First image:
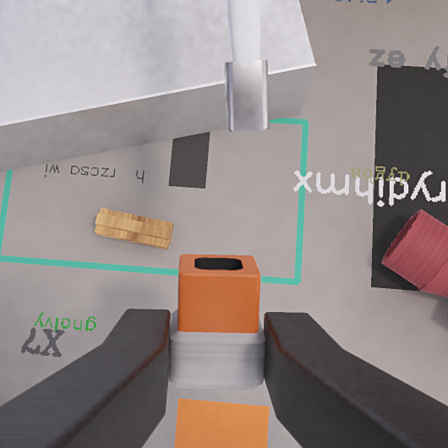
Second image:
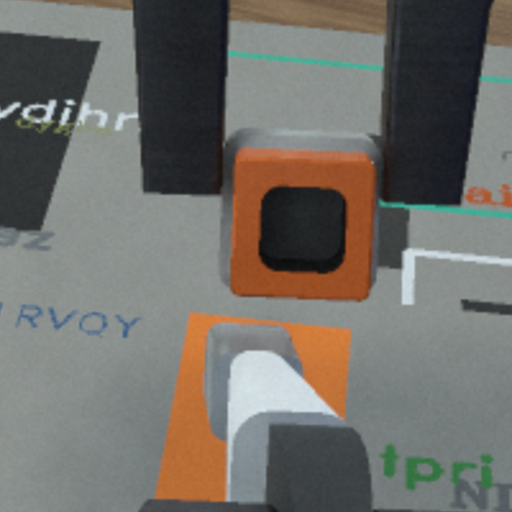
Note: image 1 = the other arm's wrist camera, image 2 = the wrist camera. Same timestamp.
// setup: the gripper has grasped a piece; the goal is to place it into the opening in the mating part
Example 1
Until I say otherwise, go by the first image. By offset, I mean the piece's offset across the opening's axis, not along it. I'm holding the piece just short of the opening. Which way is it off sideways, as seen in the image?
Right.

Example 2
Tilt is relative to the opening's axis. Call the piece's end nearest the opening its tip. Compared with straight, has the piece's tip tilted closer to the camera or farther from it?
Closer to the camera.

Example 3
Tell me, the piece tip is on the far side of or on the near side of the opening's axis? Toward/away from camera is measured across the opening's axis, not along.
far side

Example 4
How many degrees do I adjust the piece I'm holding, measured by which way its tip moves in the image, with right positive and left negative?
-4°

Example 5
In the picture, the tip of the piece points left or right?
right

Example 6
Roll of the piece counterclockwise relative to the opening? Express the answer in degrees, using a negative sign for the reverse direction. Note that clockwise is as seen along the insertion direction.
-1
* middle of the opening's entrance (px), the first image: [218, 263]
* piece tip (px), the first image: [247, 130]
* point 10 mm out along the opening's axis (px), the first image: [219, 215]
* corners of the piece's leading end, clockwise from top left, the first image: [227, 130], [265, 128], [269, 129], [229, 132]
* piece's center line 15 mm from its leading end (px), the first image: [245, 56]
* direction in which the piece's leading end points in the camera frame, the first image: [0.06, 0.98, 0.19]
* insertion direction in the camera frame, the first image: [-0.02, 0.97, 0.23]
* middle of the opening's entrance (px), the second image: [302, 229]
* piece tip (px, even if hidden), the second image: [246, 364]
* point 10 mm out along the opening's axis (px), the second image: [305, 241]
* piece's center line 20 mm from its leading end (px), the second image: [261, 414]
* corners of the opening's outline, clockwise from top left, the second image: [261, 185], [348, 188], [344, 274], [257, 270]
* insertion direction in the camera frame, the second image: [0.02, -0.13, 0.99]
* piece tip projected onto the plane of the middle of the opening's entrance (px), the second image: [247, 319]
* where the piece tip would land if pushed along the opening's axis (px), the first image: [243, 251]

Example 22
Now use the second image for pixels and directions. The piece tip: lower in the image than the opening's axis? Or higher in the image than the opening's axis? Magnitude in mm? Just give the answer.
10.4 mm lower

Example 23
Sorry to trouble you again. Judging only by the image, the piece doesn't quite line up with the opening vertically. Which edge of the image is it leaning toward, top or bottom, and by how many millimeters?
Bottom, 10.4 mm
